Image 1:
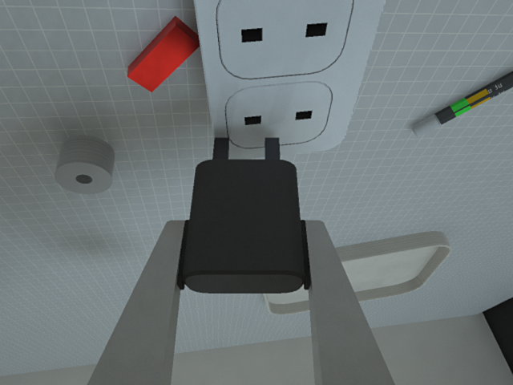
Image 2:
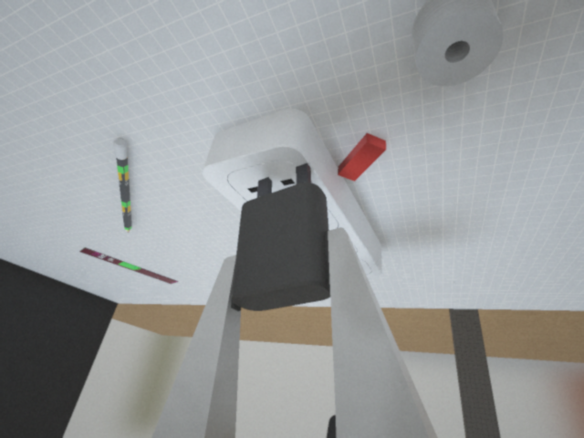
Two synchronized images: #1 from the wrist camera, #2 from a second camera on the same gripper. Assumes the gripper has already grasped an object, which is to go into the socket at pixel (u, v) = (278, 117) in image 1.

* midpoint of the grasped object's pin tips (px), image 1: (246, 139)
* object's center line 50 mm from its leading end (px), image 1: (244, 242)
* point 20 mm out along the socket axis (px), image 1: (287, 153)
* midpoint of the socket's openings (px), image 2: (270, 186)
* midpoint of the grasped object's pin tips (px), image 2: (283, 173)
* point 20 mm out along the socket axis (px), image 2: (264, 216)
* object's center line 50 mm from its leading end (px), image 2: (282, 262)
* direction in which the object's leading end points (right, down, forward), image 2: [0.00, -0.83, 0.56]
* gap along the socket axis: 2.1 mm
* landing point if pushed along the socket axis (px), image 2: (284, 170)
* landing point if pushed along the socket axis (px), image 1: (246, 136)
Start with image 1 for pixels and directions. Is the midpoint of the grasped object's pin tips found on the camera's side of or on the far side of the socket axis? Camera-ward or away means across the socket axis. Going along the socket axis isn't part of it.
far side
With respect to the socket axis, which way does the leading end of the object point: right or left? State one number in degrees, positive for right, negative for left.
8
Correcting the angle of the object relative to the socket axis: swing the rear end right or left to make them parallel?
right
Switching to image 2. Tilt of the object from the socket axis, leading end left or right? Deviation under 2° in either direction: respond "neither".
left
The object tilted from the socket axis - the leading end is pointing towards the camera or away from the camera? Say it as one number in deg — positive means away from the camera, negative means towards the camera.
5
